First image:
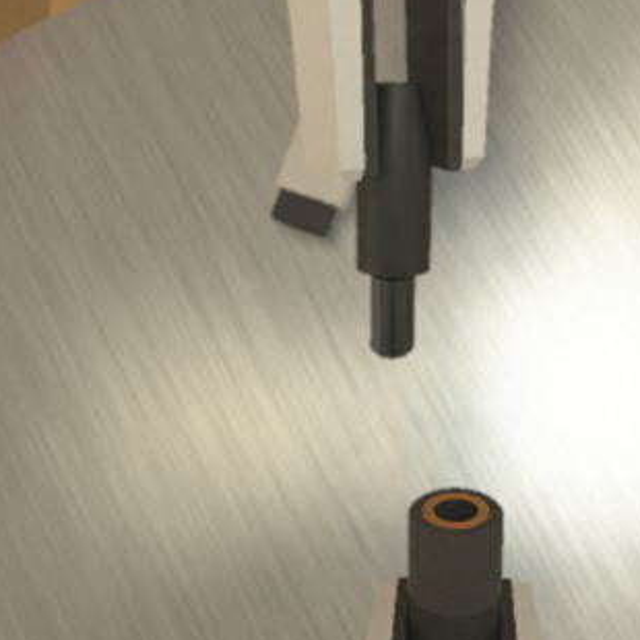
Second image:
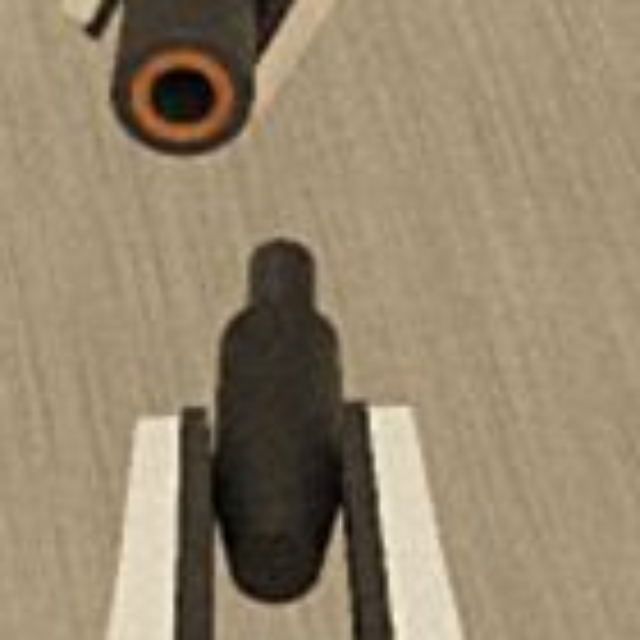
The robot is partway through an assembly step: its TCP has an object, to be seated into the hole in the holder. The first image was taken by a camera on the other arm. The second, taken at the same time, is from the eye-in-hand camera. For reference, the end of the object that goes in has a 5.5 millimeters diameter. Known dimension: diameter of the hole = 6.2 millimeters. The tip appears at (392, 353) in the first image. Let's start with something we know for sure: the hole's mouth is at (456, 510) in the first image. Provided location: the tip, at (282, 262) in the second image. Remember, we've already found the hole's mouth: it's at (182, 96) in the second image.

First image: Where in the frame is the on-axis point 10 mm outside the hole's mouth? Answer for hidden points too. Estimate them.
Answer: (457, 443)

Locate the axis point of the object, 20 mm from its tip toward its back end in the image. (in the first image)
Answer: (394, 194)

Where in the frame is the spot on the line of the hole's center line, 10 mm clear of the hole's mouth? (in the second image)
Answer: (177, 155)

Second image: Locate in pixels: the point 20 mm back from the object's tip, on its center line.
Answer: (278, 432)

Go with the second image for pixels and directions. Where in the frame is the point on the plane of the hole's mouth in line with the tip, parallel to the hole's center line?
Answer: (279, 107)

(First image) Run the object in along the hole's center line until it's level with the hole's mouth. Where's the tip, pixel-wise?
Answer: (393, 522)

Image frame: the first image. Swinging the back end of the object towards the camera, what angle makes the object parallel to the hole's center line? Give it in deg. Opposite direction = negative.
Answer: 1

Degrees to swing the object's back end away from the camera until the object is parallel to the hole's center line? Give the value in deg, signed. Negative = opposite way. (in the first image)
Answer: -1

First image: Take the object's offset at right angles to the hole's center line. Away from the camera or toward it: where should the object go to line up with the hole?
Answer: Away from it

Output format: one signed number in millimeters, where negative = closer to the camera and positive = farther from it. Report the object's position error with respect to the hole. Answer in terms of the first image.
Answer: -2.9

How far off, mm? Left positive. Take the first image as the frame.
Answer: 8.4 mm

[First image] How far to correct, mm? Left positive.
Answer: -8.4 mm

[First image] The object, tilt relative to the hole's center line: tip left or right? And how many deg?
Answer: 1 degree left

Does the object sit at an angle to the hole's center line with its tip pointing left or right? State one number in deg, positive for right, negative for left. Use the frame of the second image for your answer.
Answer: 1

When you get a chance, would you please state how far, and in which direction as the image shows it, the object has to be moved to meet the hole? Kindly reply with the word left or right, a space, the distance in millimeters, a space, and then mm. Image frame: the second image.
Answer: left 8.8 mm
